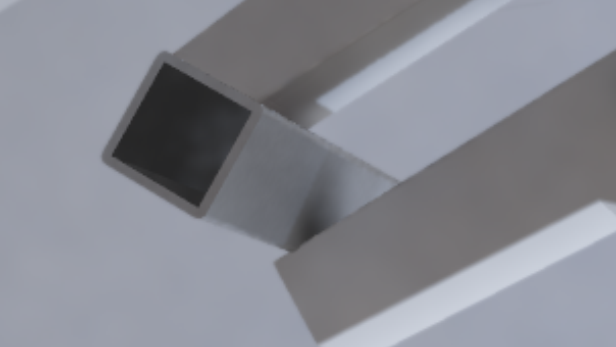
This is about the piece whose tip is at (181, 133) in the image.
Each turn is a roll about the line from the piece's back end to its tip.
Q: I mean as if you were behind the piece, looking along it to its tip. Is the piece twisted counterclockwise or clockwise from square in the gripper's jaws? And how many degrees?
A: clockwise, 29.5°
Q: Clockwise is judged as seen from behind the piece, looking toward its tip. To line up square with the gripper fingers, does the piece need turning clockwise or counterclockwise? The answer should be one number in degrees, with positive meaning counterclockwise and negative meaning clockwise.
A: 29.5
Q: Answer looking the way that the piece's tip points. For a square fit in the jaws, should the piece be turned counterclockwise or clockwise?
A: counterclockwise
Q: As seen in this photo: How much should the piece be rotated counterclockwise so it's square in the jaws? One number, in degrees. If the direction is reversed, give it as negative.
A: -29.5
